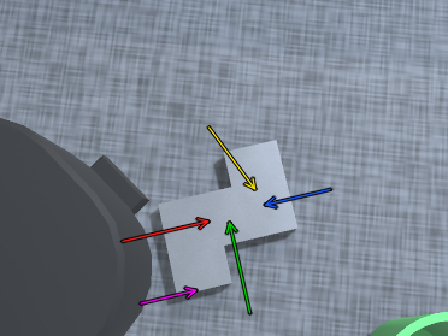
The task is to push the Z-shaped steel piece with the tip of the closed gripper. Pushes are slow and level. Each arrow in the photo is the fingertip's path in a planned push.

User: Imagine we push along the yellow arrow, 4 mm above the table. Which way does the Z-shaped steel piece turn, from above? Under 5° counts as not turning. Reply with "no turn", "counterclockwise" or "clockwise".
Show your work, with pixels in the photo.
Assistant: The push goes from (208, 127) to (254, 188).
In the photo, it goes mostly down.
The center of mass is at (228, 216).
The push's line passes right of the center of mass.
Pushing down, right of the center of mass, turns it clockwise.
Answer: clockwise
